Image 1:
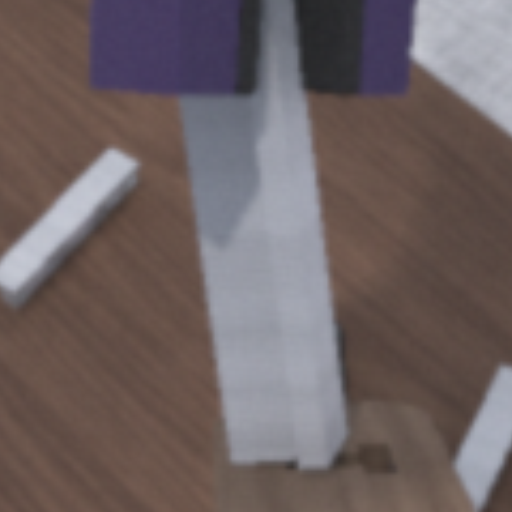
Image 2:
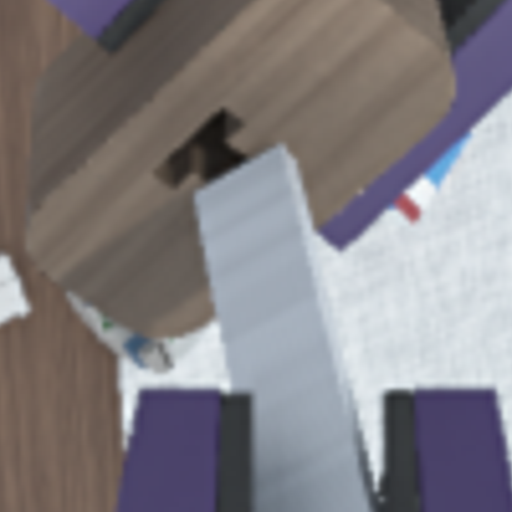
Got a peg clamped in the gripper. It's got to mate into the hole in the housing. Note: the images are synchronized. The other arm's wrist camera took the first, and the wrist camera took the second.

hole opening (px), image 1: (339, 459)
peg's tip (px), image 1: (287, 452)
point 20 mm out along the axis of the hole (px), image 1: (333, 229)
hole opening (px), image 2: (225, 168)
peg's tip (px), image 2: (263, 201)
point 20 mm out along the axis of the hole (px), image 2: (236, 312)
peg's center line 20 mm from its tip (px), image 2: (298, 355)
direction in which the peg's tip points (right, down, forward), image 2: [-0.17, -0.73, 0.67]
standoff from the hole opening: 0.9 mm
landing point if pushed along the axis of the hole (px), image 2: (263, 195)
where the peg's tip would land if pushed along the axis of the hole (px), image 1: (287, 462)
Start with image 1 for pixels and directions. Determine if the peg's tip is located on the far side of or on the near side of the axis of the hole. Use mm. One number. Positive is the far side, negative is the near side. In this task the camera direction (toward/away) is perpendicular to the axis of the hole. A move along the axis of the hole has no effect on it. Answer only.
-0.3
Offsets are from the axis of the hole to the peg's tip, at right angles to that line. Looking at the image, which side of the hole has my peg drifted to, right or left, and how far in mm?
Left, 4.5 mm
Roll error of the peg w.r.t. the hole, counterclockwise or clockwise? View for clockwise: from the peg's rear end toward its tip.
clockwise
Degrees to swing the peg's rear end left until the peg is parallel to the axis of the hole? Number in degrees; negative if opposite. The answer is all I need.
-5
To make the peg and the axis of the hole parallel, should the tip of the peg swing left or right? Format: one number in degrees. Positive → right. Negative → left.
-5
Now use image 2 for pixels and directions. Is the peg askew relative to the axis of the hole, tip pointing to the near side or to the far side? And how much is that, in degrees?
near side, 3 degrees
